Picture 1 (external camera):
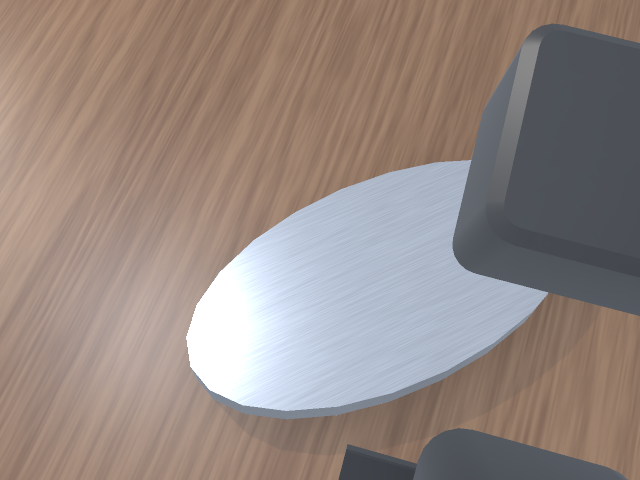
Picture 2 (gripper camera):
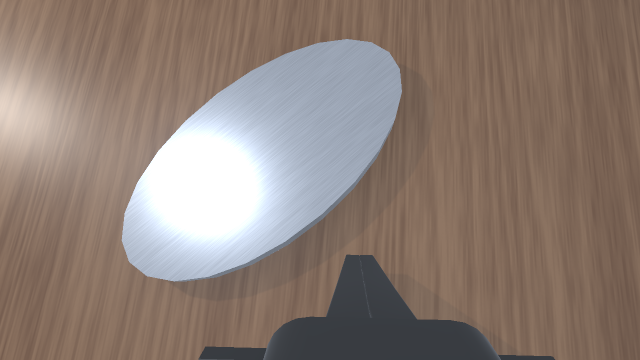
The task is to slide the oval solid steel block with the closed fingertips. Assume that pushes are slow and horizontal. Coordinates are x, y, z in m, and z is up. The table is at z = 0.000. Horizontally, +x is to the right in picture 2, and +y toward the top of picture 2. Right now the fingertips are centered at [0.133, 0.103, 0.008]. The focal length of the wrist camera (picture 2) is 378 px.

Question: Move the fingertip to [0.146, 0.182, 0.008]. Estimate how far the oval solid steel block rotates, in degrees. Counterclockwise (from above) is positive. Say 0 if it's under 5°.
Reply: 13

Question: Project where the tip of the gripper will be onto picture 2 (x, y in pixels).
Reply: [380, 106]

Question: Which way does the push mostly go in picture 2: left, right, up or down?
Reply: up

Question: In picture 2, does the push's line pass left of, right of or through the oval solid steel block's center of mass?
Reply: Right of it

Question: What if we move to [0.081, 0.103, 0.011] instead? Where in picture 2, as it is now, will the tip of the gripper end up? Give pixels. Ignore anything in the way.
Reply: [241, 268]
